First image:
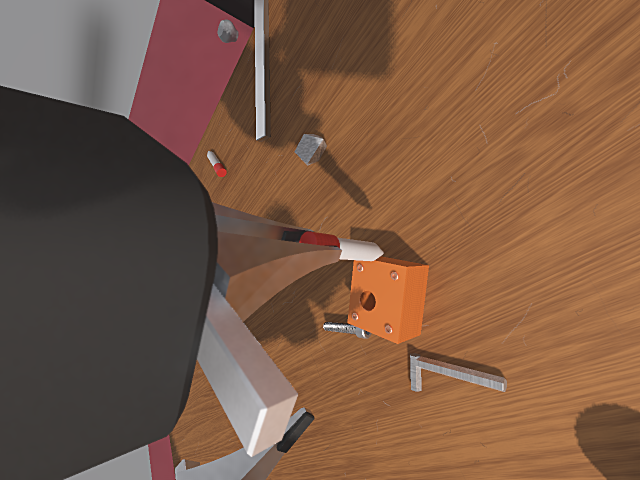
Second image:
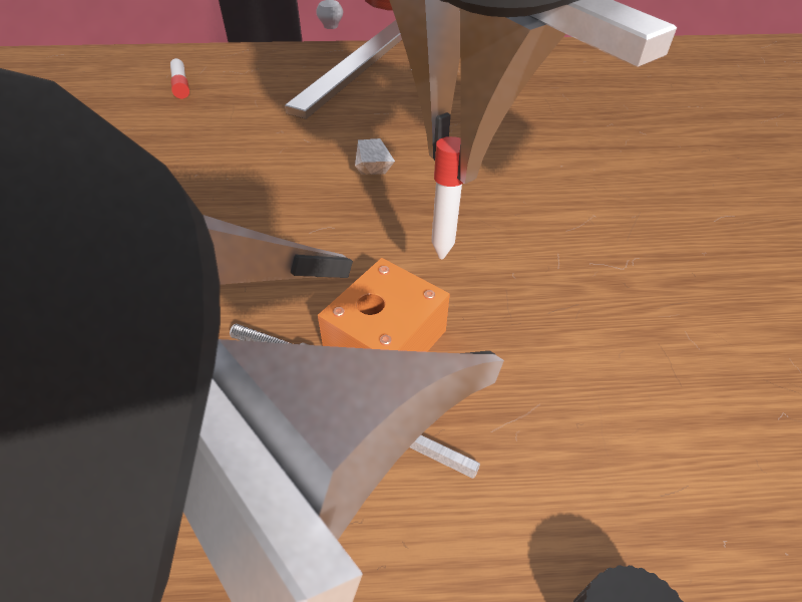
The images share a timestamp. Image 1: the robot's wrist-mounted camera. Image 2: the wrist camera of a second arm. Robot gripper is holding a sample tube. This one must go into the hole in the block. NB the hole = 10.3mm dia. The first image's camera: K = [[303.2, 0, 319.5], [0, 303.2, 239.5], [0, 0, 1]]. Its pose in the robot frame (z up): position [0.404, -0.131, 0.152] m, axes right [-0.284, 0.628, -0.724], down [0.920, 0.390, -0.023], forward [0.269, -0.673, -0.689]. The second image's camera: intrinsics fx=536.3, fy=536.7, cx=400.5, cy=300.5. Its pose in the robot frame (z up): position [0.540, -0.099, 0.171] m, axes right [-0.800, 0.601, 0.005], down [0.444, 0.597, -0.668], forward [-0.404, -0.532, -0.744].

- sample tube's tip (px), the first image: (381, 252)
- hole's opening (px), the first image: (367, 300)
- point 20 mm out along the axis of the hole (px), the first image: (341, 305)
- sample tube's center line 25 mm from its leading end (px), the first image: (345, 249)
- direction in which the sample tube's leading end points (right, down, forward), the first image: [0.73, 0.09, 0.68]
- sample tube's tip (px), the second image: (441, 257)
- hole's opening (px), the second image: (370, 303)
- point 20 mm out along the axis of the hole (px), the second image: (368, 264)
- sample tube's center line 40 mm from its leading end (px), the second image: (451, 161)
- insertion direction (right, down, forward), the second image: [-0.01, 0.67, 0.74]
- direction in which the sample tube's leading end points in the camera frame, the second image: [-0.02, 0.71, 0.70]
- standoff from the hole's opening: 10 mm
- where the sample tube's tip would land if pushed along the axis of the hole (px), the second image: (440, 275)
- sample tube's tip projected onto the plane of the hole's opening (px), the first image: (393, 252)

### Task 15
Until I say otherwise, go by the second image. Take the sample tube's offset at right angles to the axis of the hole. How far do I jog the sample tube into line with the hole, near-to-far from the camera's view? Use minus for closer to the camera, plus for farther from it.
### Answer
-15 mm

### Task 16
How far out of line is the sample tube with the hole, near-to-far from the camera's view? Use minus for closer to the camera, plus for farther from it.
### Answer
+15 mm

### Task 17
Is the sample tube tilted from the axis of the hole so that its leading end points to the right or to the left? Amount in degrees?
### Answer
left, 1.0 degrees

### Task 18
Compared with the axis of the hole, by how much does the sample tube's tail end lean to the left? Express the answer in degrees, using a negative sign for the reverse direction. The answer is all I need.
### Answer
-1.0

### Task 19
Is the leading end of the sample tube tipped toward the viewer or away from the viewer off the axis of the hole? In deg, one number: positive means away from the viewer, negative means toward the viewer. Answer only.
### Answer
-3.7

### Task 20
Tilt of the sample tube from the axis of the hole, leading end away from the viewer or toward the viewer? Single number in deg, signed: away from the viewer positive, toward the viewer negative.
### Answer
-3.7

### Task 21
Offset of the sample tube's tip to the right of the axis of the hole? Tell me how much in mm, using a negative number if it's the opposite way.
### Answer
+26
